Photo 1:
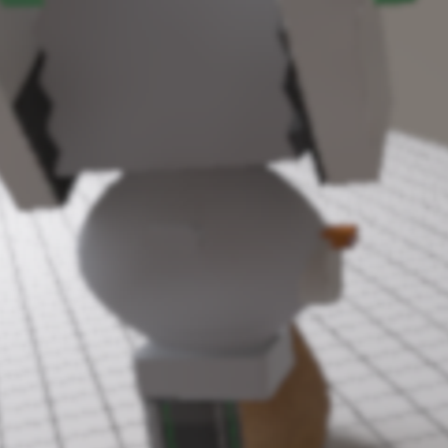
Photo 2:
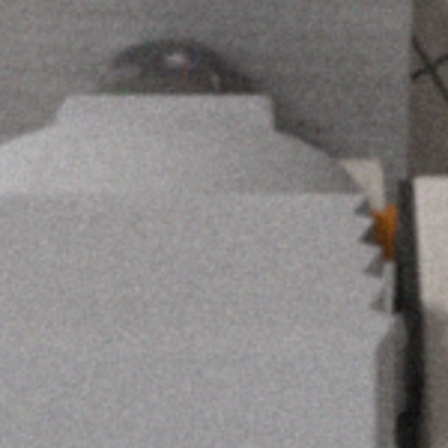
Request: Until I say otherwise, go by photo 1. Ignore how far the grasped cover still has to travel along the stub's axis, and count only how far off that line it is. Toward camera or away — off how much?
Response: 0.8 mm toward the camera.
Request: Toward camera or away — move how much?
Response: 0.8 mm away from the camera.
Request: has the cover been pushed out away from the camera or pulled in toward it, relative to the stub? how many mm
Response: pulled in toward the camera, 0.8 mm
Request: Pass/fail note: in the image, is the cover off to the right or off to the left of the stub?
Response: Off to the right
